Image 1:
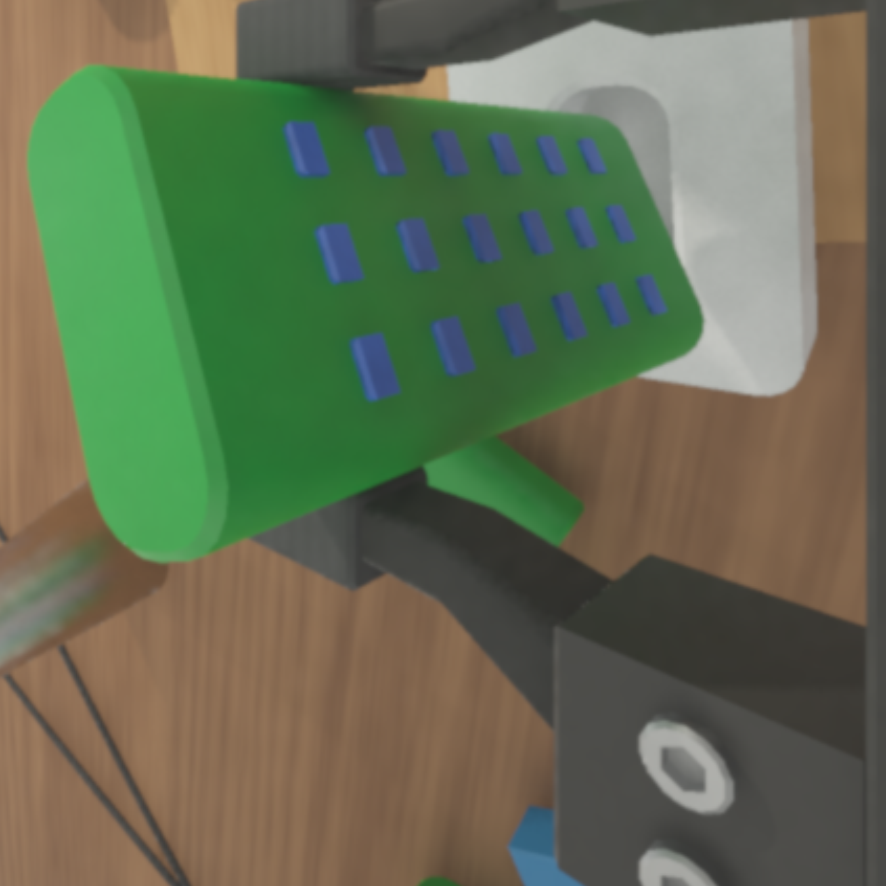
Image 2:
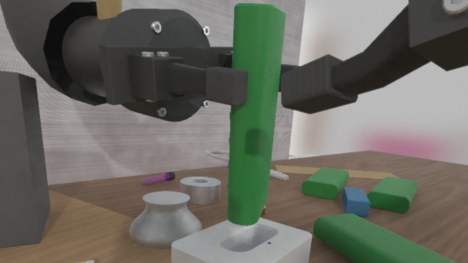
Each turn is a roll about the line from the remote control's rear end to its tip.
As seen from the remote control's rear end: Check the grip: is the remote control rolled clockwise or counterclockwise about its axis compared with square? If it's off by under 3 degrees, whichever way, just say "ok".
counterclockwise

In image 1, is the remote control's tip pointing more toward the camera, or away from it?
away

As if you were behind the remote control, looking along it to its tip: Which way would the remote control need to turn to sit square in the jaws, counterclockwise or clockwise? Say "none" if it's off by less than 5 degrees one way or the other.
clockwise

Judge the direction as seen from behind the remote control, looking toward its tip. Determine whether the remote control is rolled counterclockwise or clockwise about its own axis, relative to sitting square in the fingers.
counterclockwise

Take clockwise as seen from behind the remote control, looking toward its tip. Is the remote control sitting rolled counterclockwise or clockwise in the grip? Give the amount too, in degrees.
counterclockwise, 22 degrees
